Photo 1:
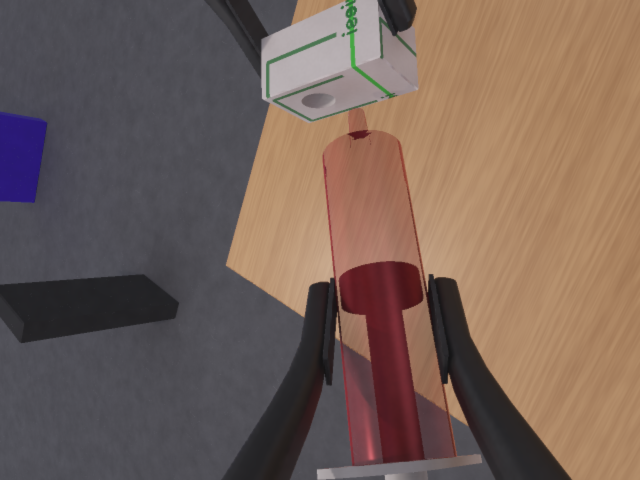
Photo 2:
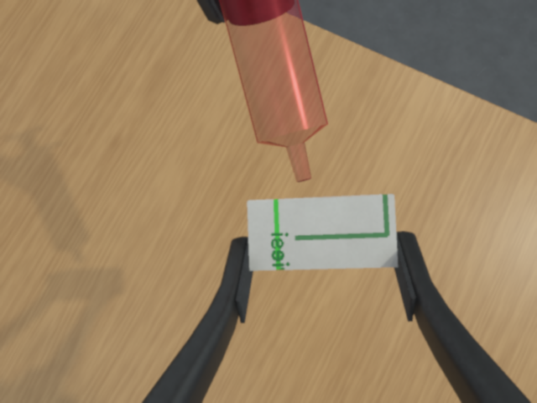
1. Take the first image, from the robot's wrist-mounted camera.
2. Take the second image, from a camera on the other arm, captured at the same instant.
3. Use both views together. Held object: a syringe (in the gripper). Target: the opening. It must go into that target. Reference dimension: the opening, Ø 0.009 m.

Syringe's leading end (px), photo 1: (356, 113)
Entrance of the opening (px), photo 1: (318, 101)
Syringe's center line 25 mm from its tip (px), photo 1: (367, 198)
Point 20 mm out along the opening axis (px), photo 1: (320, 174)
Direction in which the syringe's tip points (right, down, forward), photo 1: [-0.08, -0.91, 0.41]
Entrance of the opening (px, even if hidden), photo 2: (343, 198)
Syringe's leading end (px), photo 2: (304, 180)
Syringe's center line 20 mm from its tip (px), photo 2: (285, 106)
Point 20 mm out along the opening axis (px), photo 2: (340, 122)
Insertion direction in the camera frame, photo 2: [0.04, 1.00, -0.05]
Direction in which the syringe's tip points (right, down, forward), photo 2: [0.25, 0.96, 0.12]
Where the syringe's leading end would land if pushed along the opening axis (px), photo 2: (305, 200)
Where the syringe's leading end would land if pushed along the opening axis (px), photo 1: (355, 93)

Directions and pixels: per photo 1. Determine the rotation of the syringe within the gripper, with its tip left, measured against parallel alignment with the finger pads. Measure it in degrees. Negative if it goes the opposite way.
5

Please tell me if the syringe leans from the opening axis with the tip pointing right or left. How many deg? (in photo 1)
Left, 4°

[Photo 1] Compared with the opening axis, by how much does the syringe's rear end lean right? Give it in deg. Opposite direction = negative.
4

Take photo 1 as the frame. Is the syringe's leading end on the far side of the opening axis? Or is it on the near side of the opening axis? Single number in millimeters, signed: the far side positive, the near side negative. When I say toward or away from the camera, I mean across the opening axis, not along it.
-3.6

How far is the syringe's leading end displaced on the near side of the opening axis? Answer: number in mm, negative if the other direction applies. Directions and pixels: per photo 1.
3.6

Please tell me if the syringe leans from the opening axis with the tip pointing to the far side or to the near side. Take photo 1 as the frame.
Far side

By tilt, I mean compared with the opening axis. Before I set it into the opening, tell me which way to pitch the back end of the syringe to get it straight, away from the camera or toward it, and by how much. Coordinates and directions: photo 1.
Away from the camera by 15°

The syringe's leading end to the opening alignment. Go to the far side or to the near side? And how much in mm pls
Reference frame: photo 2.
Near side, 2.0 mm
